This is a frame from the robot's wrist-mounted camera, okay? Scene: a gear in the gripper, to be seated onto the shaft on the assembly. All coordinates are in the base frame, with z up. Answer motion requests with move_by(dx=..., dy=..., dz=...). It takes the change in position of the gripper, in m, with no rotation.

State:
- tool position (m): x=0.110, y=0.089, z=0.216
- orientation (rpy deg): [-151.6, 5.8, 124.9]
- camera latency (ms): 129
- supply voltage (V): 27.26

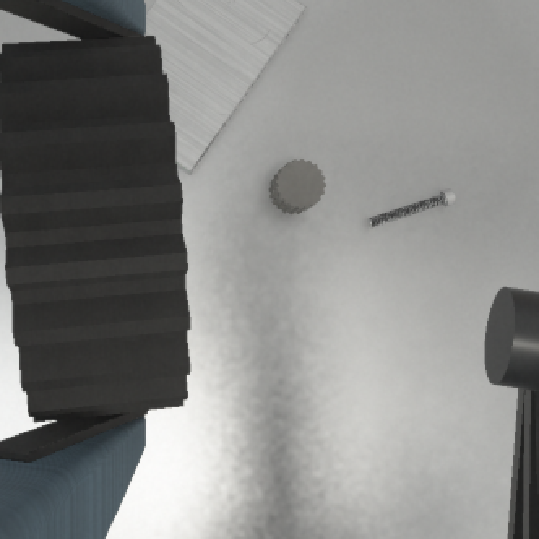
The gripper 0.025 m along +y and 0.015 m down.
move_by(dx=0.000, dy=0.025, dz=-0.015)

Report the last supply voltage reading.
27.26 V
